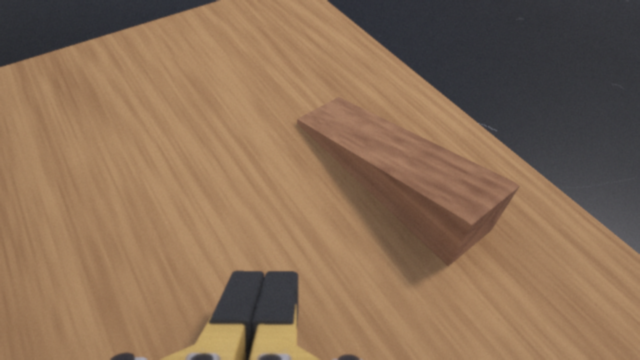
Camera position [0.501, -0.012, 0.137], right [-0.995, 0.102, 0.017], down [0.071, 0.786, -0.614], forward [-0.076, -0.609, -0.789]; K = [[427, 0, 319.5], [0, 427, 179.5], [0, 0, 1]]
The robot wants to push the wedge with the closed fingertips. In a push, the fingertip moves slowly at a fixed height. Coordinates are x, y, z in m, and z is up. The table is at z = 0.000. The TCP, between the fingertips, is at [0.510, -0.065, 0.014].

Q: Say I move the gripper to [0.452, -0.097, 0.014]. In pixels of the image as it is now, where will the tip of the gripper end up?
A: [425, 194]

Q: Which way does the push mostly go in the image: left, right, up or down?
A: right

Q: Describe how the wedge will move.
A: It slides, and turns counterclockwise by about 20° (seen from above).

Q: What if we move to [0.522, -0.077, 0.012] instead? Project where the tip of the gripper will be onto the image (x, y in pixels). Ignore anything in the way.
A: [227, 266]

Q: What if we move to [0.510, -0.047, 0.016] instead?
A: [266, 354]
